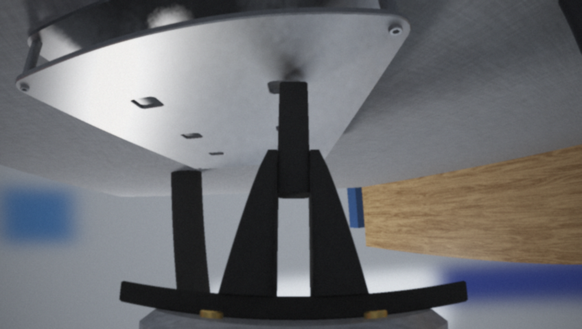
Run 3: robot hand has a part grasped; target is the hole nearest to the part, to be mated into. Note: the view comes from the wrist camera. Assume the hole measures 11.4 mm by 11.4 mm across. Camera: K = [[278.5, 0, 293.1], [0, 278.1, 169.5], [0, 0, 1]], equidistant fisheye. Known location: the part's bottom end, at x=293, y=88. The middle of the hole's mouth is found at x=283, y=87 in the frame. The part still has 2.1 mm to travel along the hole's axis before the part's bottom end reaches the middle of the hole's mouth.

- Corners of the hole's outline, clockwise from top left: x=267, y=81, x=299, y=79, x=298, y=92, x=269, y=94
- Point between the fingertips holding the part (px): x=293, y=160
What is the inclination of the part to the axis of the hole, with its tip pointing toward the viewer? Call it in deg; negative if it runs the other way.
-10
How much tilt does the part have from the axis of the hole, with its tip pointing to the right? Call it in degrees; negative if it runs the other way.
4
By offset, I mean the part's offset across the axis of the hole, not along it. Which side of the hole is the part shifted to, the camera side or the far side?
The camera side, 2.5 mm.
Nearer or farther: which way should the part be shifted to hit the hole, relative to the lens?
Farther
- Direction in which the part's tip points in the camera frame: [0.00, -0.96, 0.30]
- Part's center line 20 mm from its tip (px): x=293, y=138
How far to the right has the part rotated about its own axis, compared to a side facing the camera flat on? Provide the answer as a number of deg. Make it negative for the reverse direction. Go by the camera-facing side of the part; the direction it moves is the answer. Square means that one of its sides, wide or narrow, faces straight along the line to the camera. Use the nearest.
0
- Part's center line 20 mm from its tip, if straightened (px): x=297, y=141
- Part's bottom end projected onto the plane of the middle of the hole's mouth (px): x=293, y=83
